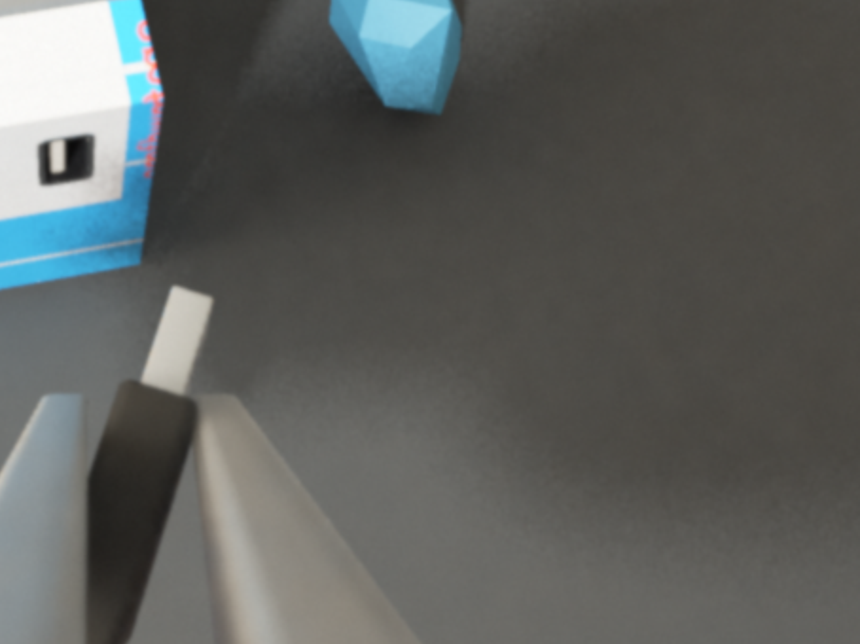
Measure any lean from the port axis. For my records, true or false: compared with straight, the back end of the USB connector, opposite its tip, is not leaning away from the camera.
True

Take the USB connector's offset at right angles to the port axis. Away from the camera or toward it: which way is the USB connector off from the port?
toward

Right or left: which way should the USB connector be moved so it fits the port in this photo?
left

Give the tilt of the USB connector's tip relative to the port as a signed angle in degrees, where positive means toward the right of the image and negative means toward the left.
+29°

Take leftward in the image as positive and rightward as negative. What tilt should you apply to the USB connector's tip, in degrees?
29°
